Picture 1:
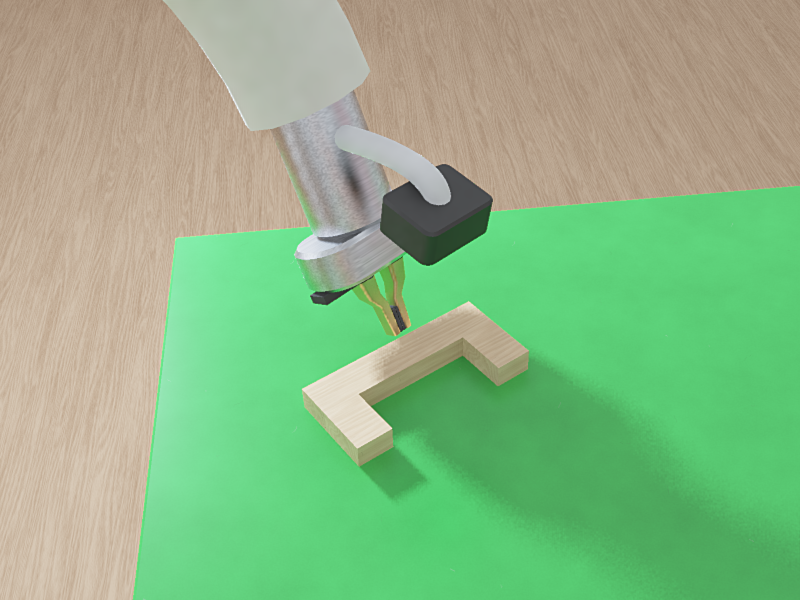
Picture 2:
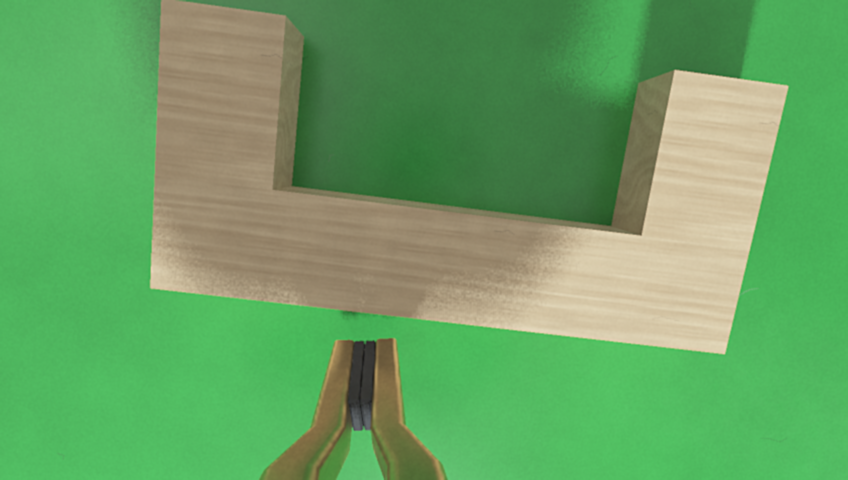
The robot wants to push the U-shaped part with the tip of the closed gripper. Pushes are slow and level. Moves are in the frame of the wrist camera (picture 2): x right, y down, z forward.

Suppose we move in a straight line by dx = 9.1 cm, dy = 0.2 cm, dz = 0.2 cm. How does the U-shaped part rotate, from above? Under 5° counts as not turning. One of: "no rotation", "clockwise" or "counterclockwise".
no rotation
